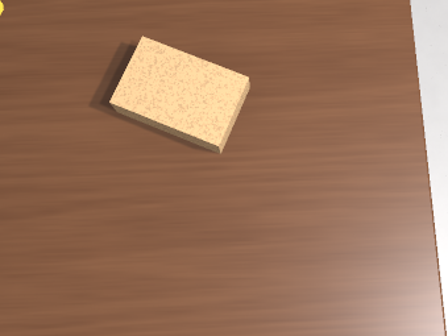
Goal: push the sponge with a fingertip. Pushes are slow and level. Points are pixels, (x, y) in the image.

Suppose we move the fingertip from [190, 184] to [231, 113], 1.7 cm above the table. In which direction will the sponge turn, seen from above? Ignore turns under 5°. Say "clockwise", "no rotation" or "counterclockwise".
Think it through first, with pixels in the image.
In the image, it goes mostly up.
The center of mass is at [181, 95].
The push's line passes right of the center of mass.
Pushing up, right of the center of mass, turns it counterclockwise.
Answer: counterclockwise
